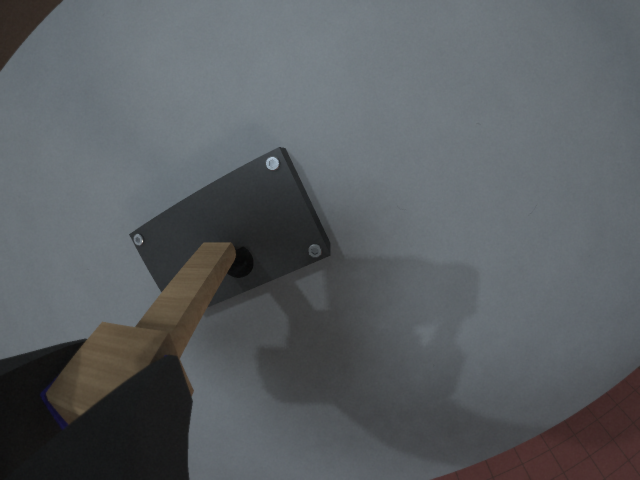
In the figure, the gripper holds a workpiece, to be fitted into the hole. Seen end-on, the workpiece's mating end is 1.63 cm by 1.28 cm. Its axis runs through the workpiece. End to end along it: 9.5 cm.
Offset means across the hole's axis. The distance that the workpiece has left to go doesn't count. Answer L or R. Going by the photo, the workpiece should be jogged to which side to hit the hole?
R
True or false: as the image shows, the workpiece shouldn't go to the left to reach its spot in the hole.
True
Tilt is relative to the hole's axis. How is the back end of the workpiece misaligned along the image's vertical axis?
Tilted down
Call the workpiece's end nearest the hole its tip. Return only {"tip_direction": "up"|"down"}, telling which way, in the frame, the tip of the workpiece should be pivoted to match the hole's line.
{"tip_direction": "down"}
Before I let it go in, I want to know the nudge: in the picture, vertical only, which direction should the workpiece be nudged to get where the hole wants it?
Down
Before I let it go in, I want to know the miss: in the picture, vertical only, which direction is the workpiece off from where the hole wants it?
Up
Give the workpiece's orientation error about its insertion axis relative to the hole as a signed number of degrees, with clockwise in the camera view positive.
24°
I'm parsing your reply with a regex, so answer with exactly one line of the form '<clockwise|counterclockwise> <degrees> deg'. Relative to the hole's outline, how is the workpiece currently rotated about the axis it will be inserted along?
clockwise 24 deg
